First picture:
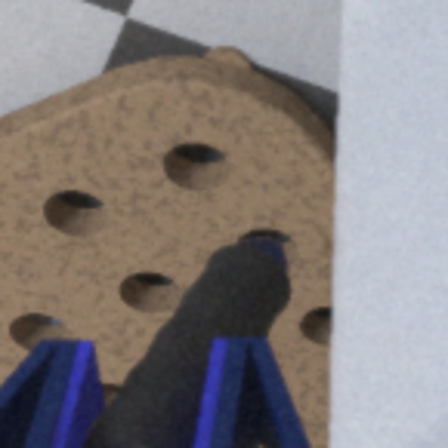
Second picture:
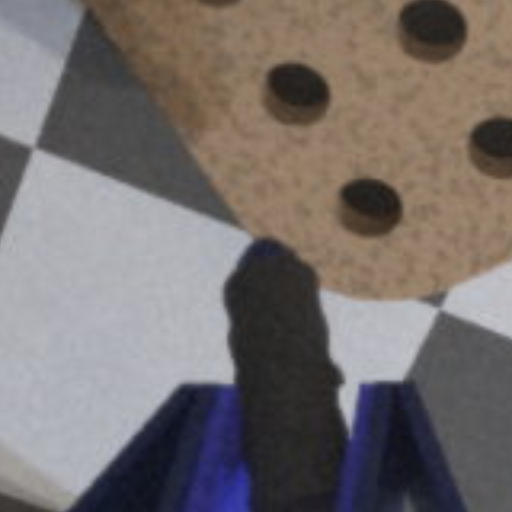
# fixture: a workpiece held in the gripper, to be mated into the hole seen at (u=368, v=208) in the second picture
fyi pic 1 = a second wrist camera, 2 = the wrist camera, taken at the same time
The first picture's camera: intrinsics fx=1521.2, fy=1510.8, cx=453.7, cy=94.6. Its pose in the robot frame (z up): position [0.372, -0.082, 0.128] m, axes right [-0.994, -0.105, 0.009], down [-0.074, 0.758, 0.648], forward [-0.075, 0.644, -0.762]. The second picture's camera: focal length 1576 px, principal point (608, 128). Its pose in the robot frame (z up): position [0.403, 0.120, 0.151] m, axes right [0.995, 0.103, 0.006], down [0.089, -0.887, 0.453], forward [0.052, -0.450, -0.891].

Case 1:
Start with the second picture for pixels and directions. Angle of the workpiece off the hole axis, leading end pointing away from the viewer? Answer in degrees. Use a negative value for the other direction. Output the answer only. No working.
-6
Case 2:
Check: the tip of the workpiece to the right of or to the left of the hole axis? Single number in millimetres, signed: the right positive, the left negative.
-9
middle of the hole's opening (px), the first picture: (196, 167)
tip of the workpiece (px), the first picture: (267, 252)
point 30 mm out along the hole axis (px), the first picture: (158, 382)
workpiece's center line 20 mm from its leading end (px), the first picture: (191, 369)
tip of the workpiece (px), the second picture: (265, 252)
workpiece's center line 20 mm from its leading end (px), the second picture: (288, 400)
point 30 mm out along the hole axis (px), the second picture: (325, 375)
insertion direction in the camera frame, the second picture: [-0.01, -0.45, 0.89]
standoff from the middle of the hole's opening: 12 mm
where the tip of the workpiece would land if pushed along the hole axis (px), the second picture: (286, 195)
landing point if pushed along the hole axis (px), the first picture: (276, 176)
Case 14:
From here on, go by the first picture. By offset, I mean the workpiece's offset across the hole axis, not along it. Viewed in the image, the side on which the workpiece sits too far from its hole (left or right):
Right
